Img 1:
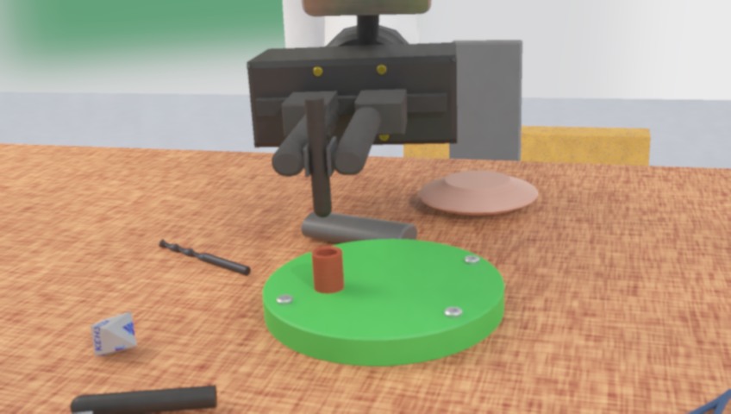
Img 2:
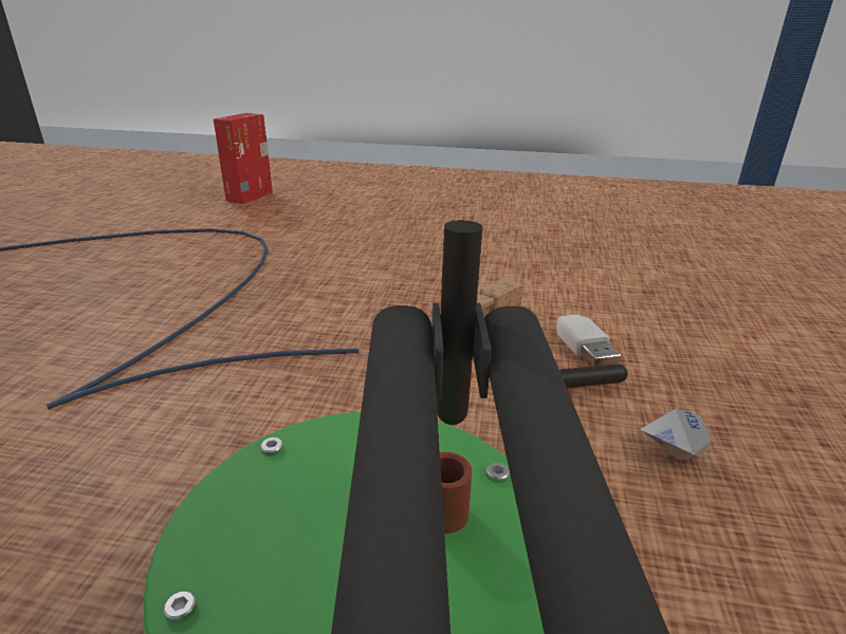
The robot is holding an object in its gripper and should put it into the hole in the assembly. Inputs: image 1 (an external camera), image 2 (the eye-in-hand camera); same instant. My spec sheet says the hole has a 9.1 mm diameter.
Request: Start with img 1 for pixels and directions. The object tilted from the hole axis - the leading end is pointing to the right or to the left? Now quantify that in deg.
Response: Right, 0.5°

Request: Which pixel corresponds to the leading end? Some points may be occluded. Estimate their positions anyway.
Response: (323, 217)

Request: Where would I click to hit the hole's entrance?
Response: (326, 251)

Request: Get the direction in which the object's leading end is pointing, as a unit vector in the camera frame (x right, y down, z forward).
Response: [0.06, 0.95, 0.31]

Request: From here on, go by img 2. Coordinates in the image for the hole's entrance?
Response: (447, 468)

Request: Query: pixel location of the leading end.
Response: (451, 421)

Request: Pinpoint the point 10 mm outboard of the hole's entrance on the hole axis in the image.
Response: (448, 437)

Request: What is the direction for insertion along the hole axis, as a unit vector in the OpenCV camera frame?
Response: [-0.01, 0.88, 0.47]

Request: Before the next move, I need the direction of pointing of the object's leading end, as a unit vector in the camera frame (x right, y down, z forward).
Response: [-0.02, 0.88, 0.47]

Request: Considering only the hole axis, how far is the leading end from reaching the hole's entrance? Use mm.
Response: 15.1 mm

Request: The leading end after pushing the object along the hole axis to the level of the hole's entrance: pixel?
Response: (449, 468)

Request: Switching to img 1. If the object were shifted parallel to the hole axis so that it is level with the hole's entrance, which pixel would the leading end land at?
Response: (325, 251)

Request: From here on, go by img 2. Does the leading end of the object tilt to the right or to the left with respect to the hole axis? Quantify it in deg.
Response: Left, 0.5°

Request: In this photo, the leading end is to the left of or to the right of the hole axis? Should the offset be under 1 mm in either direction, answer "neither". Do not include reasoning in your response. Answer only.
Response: neither
